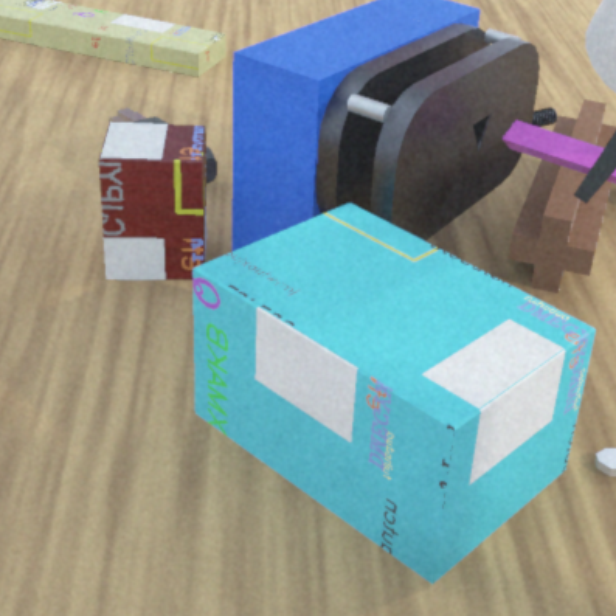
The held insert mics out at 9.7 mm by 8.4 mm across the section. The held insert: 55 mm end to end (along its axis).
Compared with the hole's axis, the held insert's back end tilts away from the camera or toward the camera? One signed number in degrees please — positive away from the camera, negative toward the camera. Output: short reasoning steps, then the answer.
If it were straight, the held insert would be seen about 69° from end-on
It's seen about 69° from end-on
Its back end leans 69 - 69 = 0°
Final answer: 0
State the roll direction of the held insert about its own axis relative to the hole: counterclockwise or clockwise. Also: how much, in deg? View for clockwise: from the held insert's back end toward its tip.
21° counterclockwise
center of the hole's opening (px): (481, 129)
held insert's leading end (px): (508, 135)
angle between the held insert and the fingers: 67°
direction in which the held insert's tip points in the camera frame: [-0.88, -0.33, 0.35]
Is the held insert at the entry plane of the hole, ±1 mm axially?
no
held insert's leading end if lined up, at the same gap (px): (508, 138)
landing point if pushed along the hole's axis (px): (481, 126)
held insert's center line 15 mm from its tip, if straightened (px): (551, 149)
